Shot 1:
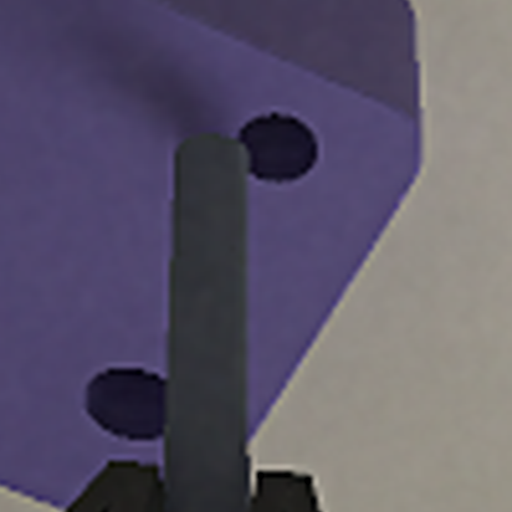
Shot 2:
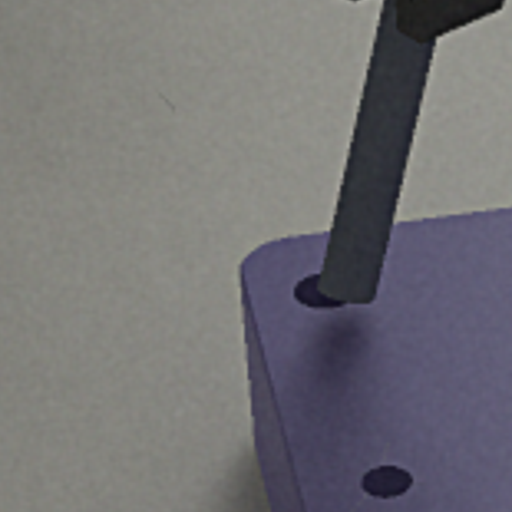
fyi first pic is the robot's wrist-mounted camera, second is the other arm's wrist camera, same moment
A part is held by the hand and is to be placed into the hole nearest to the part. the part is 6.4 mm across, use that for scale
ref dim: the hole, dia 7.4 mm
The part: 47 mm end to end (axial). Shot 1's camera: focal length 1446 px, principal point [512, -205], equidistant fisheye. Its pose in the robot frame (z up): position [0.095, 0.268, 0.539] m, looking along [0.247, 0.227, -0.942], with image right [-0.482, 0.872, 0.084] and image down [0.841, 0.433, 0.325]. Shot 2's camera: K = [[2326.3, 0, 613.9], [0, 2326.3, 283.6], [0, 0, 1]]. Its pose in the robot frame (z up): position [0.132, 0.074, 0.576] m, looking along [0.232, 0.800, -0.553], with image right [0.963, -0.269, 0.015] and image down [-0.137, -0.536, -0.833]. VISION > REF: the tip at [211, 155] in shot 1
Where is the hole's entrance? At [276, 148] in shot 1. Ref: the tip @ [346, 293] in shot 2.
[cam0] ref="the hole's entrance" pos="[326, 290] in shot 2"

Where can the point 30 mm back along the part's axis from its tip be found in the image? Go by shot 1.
[207, 472]
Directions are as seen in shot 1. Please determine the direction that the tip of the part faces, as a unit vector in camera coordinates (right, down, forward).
[-0.11, -0.64, 0.76]
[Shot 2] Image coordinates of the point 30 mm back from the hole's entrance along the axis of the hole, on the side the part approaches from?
[310, 54]
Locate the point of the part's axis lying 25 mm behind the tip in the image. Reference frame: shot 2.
[396, 77]
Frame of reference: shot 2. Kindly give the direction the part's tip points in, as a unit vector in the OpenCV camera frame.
[-0.25, 0.93, 0.29]
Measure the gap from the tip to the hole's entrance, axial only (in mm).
3 mm
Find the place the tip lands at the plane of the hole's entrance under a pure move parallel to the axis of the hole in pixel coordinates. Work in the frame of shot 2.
[347, 314]
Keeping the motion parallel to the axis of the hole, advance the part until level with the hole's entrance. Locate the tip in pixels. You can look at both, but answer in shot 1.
[215, 137]
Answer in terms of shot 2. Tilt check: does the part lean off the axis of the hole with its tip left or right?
Left
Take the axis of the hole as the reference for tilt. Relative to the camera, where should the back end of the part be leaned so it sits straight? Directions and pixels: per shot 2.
Toward the camera
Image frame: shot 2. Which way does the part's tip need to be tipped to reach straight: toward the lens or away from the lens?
Away from the lens, by 14°.
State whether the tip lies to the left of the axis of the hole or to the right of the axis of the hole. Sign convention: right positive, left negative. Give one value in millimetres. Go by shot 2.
2
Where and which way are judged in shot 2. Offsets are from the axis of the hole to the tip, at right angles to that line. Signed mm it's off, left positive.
-2 mm
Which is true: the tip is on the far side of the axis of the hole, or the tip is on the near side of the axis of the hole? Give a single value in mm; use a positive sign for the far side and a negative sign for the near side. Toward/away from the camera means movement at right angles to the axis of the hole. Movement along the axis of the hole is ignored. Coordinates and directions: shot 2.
-5
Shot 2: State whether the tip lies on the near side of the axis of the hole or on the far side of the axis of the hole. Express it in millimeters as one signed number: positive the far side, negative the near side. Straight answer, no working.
-5
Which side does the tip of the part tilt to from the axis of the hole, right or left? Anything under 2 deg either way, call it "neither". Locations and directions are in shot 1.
Left
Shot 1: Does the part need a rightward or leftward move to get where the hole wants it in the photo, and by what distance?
Rightward, 6 mm
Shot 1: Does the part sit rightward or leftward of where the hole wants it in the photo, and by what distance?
Leftward, 6 mm
